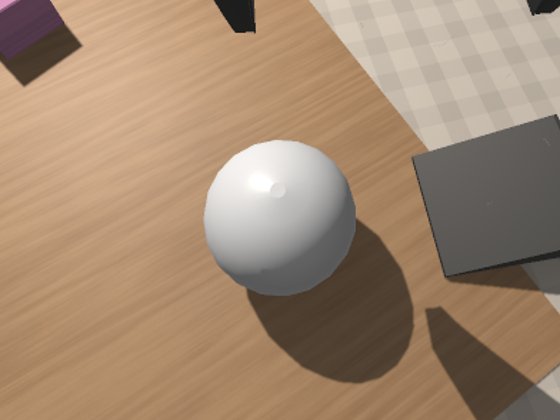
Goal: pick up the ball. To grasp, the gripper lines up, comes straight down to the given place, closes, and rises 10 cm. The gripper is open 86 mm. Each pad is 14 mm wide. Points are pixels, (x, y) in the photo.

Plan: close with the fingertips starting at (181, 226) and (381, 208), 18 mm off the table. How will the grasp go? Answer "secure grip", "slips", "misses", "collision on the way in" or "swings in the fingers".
secure grip
